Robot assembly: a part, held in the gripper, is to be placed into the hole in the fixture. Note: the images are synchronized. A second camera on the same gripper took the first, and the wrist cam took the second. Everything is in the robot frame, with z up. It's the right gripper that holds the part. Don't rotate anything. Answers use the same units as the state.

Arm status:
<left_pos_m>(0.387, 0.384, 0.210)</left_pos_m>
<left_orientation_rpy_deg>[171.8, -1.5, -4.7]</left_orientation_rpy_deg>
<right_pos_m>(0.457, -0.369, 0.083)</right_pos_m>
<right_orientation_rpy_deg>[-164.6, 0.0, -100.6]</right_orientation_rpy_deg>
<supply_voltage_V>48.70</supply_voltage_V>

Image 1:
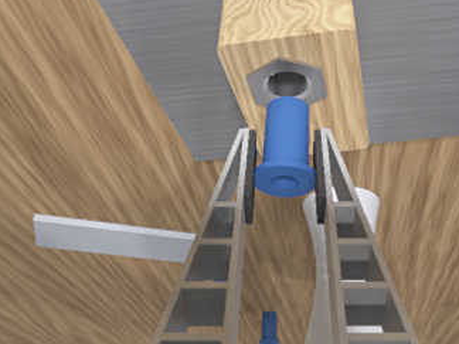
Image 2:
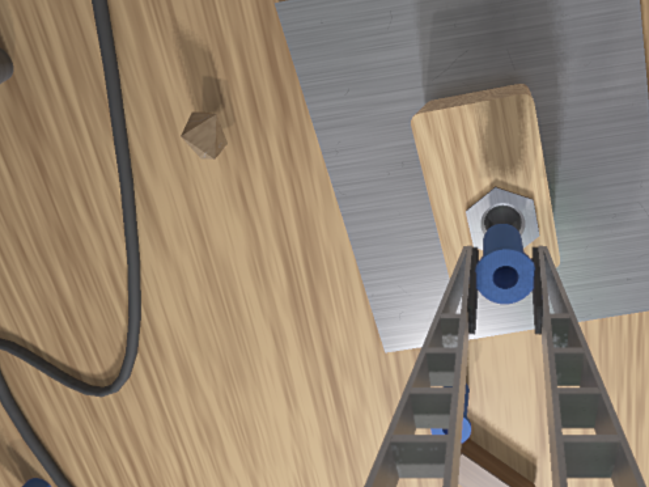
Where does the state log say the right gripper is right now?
(0.457, -0.369, 0.083)
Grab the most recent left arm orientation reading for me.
[171.8, -1.5, -4.7]
